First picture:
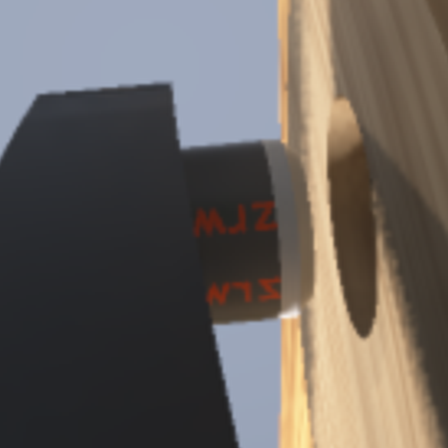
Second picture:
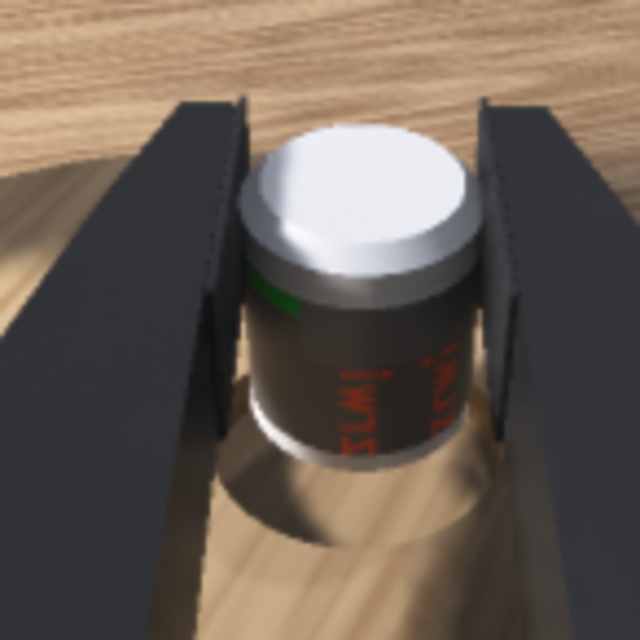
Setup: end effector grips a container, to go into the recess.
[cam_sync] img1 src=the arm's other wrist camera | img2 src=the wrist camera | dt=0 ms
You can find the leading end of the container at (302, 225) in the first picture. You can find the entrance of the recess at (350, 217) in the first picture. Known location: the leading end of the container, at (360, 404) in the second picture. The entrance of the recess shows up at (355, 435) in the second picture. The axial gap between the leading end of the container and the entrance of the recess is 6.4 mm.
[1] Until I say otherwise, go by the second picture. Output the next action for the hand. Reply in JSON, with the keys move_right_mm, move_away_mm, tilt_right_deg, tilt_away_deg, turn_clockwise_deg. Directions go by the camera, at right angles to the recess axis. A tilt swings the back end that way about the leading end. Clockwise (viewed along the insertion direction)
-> {"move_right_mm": -0.6, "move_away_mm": 1.6, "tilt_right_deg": 0, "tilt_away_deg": 0, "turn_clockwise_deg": 0}
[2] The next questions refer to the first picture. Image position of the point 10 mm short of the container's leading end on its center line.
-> (223, 234)
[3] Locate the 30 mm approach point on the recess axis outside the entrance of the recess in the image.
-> (116, 240)
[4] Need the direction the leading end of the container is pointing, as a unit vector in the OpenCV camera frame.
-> [1.00, -0.09, -0.02]
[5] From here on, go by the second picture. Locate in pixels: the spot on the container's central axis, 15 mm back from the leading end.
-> (361, 295)
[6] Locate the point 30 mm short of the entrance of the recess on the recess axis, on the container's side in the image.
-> (356, 215)
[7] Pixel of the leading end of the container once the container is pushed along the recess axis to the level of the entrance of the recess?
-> (360, 445)
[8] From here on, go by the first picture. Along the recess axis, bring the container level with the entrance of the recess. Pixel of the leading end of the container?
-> (352, 220)
